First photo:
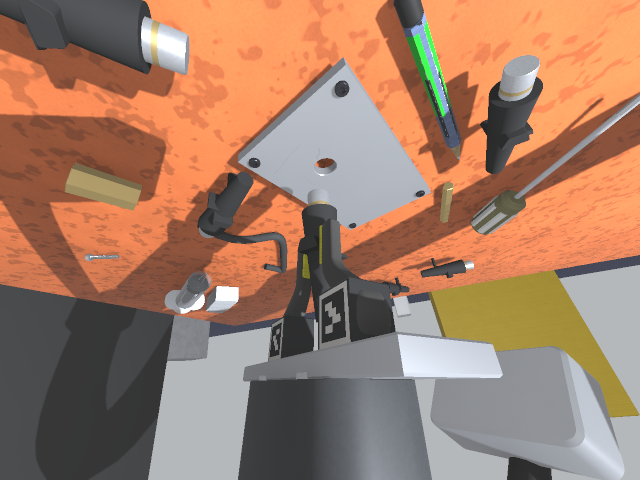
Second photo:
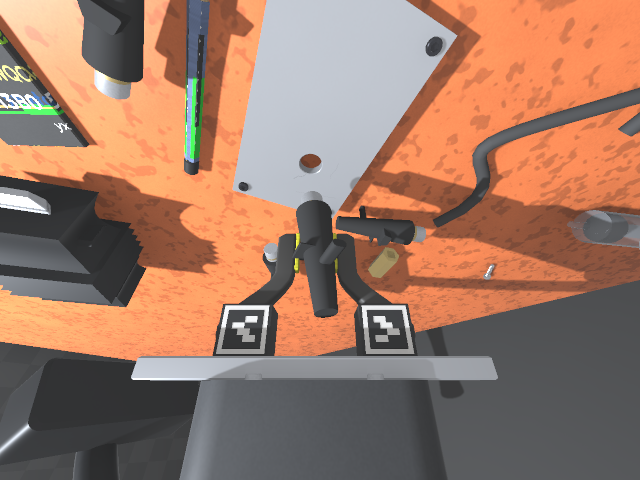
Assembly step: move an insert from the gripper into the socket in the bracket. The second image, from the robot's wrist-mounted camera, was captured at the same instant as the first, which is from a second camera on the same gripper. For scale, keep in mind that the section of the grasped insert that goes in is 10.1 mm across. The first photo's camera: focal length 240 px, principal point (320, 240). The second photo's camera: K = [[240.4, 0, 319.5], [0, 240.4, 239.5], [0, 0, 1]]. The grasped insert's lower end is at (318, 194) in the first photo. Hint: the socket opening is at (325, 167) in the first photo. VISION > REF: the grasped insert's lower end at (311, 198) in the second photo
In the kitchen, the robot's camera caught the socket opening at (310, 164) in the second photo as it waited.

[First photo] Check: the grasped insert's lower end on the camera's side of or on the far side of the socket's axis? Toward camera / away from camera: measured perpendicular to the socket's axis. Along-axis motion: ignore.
Camera's side

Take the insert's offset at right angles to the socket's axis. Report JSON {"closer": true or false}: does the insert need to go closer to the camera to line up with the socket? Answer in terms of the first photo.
{"closer": false}

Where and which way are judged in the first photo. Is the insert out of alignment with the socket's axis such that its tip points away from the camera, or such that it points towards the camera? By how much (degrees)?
Towards, 5°

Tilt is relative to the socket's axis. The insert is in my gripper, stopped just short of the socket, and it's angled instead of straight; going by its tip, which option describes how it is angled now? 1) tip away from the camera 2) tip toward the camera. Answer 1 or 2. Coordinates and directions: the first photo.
2

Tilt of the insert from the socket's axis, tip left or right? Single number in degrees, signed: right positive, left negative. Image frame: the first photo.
4

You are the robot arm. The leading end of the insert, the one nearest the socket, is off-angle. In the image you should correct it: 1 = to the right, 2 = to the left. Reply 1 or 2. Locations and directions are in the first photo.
2

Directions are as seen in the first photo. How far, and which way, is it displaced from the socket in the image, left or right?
5.5 mm left
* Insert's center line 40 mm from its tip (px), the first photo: (323, 278)
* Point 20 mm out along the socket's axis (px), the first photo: (330, 198)
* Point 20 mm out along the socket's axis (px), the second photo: (309, 190)
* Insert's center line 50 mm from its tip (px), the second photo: (323, 294)
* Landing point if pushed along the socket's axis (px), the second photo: (312, 174)
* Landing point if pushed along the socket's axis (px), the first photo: (314, 165)
